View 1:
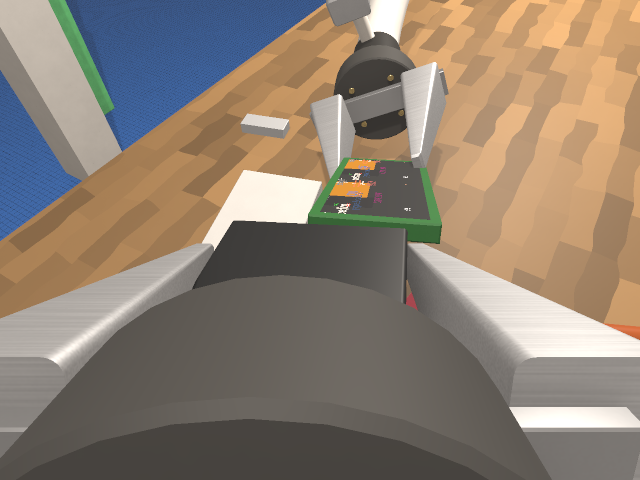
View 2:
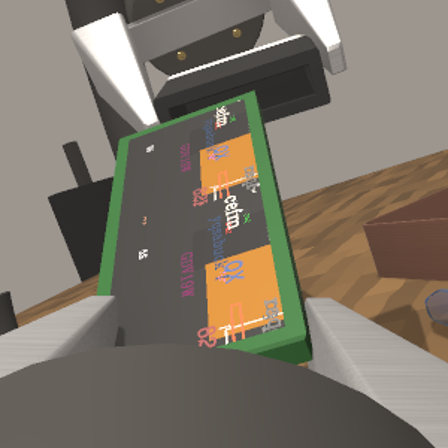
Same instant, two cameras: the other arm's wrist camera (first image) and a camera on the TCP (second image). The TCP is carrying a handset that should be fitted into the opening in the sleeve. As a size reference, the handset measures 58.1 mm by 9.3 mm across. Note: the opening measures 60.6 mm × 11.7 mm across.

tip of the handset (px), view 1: [372, 229]
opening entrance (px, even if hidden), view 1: [318, 247]
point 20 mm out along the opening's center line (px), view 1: [326, 221]
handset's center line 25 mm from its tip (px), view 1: [375, 212]
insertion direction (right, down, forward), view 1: [-0.17, 0.56, -0.81]
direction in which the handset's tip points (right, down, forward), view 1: [-0.16, 0.34, -0.93]
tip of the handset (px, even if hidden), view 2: [189, 124]
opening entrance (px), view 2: [241, 101]
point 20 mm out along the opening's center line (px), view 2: [240, 111]
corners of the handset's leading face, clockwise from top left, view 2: [122, 139], [253, 92], [258, 108], [130, 154]
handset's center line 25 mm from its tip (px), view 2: [190, 154]
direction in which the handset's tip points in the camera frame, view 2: [-0.06, -0.64, 0.77]
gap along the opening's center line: 15.0 mm
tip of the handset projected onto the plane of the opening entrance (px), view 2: [192, 116]
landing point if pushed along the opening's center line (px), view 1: [370, 249]
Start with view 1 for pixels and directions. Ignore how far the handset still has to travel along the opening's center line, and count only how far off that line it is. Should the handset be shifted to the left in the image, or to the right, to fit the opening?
It should be shifted to the left.
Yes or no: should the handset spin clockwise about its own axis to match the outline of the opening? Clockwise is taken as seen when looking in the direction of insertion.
yes
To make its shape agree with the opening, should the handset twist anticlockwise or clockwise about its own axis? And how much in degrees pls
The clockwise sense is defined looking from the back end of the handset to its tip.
2° clockwise
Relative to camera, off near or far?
Near
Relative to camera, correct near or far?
Far
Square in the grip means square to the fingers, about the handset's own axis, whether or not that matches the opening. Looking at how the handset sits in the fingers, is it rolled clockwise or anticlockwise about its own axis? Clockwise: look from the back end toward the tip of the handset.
anticlockwise
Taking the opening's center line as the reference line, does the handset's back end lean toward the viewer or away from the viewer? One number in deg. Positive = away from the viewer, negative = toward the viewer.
14
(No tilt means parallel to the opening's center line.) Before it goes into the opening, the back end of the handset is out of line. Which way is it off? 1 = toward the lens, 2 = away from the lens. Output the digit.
2
